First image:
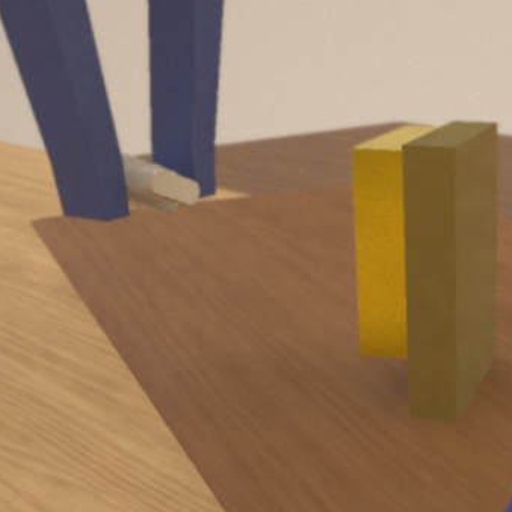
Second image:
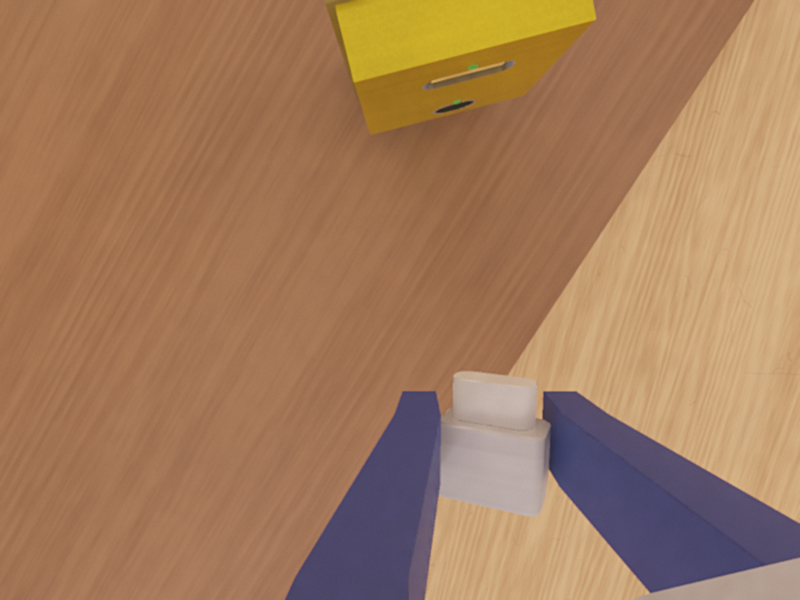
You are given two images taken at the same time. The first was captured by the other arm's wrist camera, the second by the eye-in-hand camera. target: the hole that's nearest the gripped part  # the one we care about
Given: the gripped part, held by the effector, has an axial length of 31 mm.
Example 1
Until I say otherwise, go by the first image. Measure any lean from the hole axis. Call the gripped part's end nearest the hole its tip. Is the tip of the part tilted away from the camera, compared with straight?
No

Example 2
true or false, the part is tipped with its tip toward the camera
true

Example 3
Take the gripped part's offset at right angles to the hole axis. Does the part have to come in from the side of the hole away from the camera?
Yes

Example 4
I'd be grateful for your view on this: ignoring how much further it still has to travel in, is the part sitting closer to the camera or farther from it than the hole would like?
farther

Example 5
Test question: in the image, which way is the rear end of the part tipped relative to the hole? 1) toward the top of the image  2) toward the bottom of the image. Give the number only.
1

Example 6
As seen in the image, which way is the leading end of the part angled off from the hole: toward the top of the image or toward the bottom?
bottom
